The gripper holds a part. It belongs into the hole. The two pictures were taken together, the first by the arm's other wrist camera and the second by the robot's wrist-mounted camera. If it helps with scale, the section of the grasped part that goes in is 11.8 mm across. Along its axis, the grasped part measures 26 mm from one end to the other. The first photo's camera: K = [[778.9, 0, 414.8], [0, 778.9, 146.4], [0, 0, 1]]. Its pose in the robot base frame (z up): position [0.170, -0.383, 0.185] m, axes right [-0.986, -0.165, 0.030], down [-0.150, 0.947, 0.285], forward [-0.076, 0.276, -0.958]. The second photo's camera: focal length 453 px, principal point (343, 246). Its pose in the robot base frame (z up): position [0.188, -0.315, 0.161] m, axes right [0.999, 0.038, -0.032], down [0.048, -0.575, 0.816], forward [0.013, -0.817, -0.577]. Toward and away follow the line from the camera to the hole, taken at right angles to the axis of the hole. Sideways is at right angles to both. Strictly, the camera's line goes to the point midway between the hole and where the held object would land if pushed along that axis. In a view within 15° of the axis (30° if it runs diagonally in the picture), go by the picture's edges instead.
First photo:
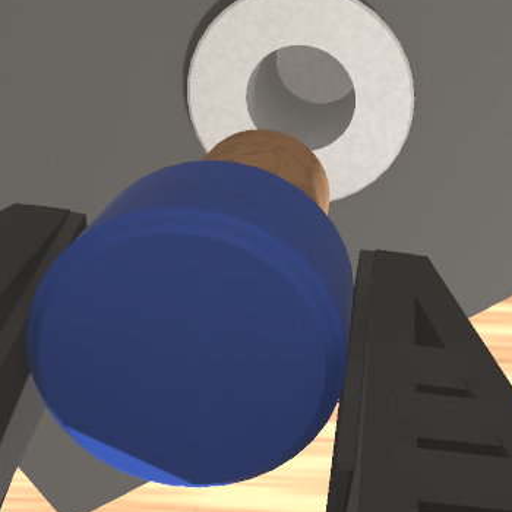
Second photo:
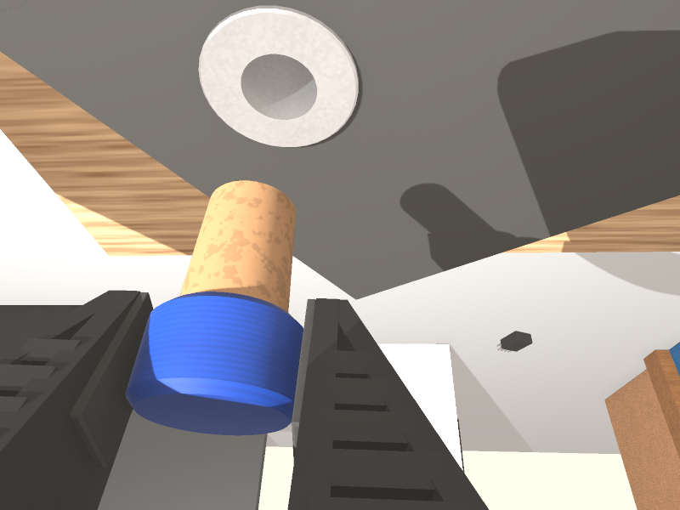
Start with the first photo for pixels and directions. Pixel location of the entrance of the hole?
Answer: (300, 99)
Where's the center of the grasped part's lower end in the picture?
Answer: (263, 193)
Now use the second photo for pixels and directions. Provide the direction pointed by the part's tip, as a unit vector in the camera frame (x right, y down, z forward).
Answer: [0.03, -0.82, 0.58]
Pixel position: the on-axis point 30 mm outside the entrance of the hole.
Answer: (252, 233)
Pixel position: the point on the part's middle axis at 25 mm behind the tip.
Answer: (215, 410)
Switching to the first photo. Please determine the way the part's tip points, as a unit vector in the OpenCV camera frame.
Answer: [-0.03, -0.28, 0.96]
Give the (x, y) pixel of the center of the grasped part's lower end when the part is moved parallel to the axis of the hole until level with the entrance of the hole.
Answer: (300, 112)
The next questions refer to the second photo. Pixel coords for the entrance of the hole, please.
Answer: (279, 89)
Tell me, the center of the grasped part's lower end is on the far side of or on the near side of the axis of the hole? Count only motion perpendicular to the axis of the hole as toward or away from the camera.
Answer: near side
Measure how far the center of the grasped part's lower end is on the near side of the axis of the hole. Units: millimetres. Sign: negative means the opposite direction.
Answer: 1
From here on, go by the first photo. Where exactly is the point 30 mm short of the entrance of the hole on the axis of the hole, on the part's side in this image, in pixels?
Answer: (258, 185)
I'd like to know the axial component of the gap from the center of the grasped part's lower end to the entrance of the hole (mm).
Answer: 27 mm
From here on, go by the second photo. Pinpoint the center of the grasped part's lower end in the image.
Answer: (253, 210)
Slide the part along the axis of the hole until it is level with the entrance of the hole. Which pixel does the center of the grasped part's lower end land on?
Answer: (277, 80)
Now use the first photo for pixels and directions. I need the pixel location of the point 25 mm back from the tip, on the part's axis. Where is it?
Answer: (186, 358)
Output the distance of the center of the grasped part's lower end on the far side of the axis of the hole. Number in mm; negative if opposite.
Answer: 1
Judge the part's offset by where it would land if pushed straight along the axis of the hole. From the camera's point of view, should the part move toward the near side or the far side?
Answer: Toward the near side.
